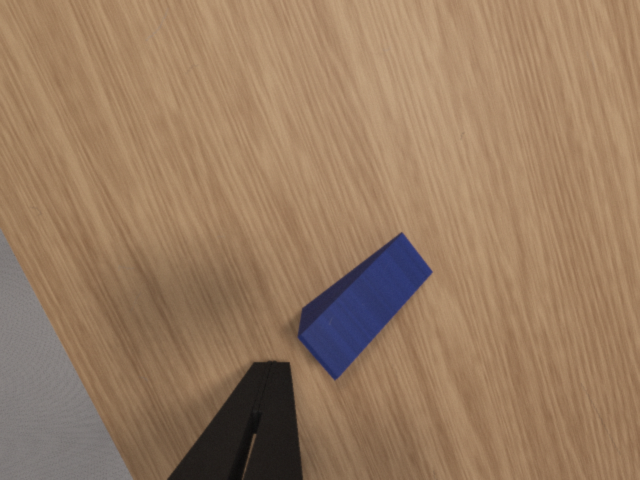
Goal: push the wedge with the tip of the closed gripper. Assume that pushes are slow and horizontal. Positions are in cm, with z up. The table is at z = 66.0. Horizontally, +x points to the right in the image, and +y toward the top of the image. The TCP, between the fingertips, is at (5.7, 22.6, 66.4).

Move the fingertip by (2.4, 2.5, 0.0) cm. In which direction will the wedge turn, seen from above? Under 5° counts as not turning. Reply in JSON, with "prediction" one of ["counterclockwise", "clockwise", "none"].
{"prediction": "none"}

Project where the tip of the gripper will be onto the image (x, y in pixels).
(319, 323)
